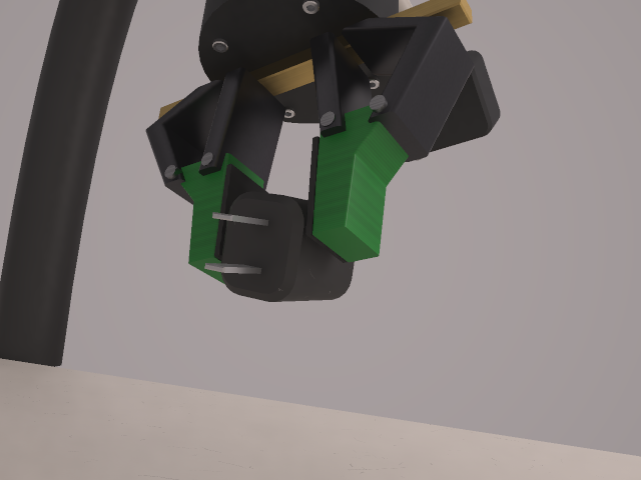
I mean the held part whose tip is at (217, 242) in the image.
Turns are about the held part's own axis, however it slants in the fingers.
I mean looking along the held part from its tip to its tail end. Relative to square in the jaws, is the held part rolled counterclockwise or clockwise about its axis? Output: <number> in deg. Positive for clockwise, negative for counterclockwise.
19

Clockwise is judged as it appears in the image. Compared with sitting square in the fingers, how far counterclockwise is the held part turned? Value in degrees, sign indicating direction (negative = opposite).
-19

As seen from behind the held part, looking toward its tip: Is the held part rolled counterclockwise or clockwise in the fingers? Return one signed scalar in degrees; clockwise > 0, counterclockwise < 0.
-19

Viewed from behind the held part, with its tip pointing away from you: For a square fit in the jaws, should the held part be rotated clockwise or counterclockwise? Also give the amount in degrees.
19° clockwise
